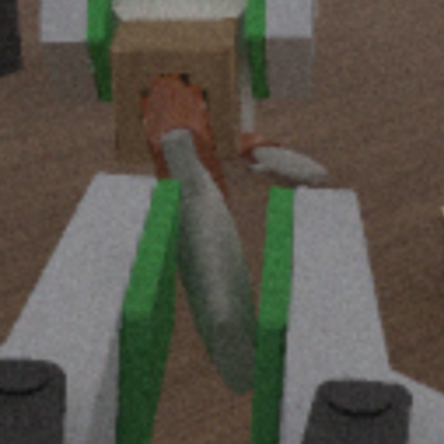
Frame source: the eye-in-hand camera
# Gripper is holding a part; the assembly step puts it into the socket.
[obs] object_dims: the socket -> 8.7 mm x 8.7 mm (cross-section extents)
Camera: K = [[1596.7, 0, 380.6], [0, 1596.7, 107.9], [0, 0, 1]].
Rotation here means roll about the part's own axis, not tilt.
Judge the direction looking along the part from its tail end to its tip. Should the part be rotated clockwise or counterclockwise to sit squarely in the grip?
Clockwise

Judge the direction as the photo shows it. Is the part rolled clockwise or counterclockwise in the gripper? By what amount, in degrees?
Counterclockwise, 18°

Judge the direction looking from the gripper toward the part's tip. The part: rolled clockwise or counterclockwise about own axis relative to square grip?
Counterclockwise

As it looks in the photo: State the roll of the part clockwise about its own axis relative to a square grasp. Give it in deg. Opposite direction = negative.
-18
